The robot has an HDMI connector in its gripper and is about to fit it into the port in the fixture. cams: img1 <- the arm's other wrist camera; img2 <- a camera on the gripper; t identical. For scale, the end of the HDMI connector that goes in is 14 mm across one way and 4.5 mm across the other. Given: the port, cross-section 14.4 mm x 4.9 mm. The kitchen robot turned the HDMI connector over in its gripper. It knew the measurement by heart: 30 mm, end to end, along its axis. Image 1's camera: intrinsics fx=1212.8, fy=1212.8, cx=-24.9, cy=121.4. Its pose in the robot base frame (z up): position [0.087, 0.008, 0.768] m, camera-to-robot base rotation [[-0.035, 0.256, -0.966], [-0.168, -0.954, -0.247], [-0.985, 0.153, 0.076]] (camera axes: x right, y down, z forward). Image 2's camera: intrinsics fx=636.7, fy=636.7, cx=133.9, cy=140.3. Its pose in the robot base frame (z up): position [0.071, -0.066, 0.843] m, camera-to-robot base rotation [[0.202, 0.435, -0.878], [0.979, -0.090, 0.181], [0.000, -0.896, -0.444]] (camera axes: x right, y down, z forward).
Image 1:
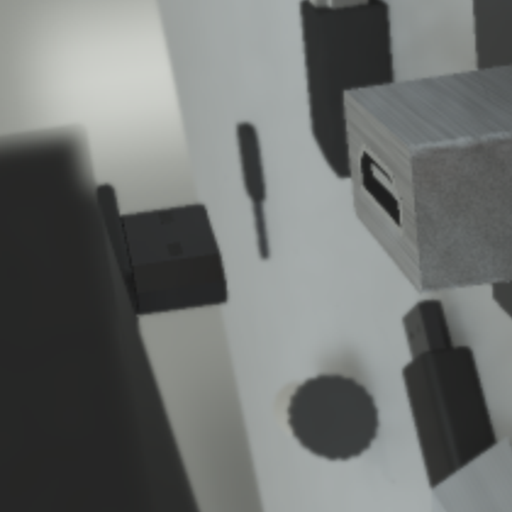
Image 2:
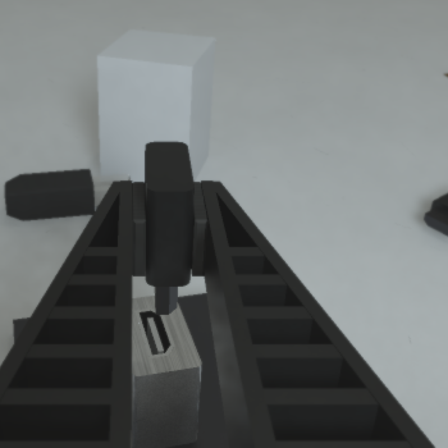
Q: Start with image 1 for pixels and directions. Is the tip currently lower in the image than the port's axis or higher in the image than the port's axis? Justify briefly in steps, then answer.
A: Tip at (214, 245), port at (379, 184)
Gap along the axis ≈ 19.4 mm
Pushed straight in, it lands at (406, 217)
Its miss has a component of 36.4 px down in the image
Scale that way ≈ 9.61 px/mm
Offset = 36.4 / 9.61 = 3.8 mm
So: Lower
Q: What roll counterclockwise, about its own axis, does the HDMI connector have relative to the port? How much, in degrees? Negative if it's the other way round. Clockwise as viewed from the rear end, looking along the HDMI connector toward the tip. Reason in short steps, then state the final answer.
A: Across its tip, its midline runs from (212, 226) to (216, 263)
Matched to the port, that would run from (211, 224) to (217, 265)
So it's rolled about 12° clockwise
So: -12
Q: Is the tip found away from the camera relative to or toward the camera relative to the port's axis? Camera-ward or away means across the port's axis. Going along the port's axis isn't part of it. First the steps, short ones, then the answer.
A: Image 1: tip at (214, 245), port at (379, 184)
Image 2: tip at (165, 292), port at (155, 331)
Let g be the gap along the axis, d the offset away from image 1's camera, and s the offset downward in image 1
s ≈ 3.8 mm
In image 1 it looks 16.9 mm out along the axis: 0.97 g + 0.23 d = 16.9
In image 2 it looks 1.9 mm across the axis (right is positive): -0.57 d - 0.82 s = 1.9
Solving: g = 19.5 mm, d = -8.8 mm
So: Toward
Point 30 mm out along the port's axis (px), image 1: (104, 225)
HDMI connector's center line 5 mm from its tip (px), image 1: (165, 252)
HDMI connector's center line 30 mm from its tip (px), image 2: (168, 166)
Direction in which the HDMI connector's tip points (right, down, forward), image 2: [0.00, 0.90, 0.44]
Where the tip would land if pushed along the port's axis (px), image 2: (163, 361)
